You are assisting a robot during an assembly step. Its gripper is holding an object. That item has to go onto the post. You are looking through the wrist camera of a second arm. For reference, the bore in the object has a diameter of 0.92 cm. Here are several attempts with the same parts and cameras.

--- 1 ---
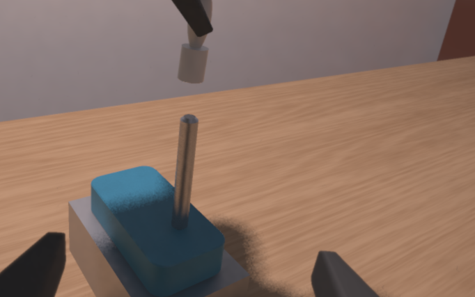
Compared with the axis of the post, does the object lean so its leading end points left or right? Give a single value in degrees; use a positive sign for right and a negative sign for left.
-3

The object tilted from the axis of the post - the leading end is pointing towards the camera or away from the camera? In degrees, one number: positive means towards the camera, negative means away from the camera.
2

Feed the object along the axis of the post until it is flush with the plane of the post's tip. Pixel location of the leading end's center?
[188, 100]

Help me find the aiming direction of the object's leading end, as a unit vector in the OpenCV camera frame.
[-0.16, 0.93, 0.34]

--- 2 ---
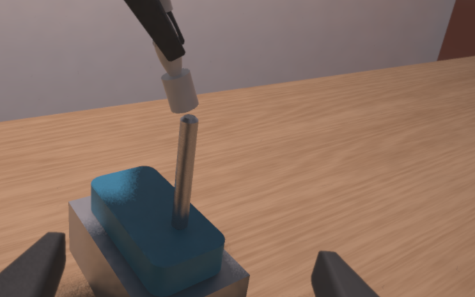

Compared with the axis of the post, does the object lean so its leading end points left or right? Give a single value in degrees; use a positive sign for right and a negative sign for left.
19

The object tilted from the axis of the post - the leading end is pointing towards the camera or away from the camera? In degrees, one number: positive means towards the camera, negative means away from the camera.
-1

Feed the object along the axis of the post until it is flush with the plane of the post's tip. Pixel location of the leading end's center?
[184, 115]

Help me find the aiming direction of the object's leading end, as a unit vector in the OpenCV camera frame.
[0.23, 0.89, 0.39]

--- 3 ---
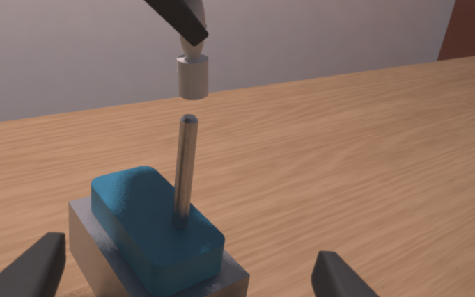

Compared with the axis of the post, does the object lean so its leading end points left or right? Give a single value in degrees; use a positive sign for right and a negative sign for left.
6

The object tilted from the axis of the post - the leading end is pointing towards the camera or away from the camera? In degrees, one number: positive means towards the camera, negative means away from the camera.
-3

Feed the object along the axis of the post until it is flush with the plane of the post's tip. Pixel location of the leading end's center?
[190, 122]

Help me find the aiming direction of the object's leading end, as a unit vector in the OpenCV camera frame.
[0.00, 0.91, 0.42]

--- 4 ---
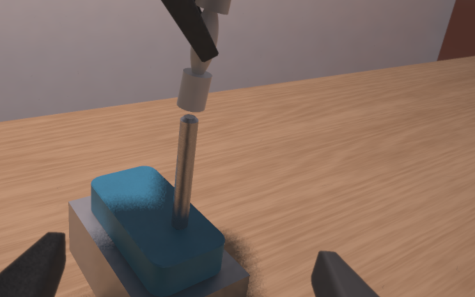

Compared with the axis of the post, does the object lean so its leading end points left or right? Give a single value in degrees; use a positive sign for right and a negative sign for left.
-6

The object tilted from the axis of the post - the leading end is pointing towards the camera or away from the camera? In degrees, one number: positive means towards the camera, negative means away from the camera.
1

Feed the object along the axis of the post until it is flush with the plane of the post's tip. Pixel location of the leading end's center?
[189, 116]

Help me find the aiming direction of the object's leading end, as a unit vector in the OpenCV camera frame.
[-0.21, 0.92, 0.34]

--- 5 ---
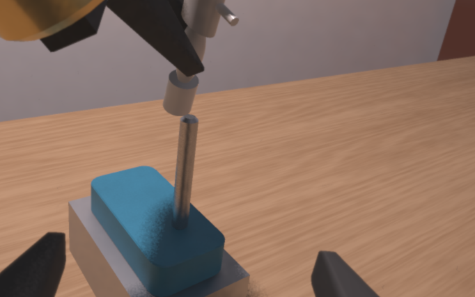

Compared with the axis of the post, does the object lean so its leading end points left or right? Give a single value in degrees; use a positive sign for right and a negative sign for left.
-7

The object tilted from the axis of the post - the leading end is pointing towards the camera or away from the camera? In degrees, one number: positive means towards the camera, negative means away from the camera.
-20

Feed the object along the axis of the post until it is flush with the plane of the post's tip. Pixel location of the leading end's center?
[176, 115]

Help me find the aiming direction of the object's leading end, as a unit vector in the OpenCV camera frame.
[-0.23, 0.72, 0.66]
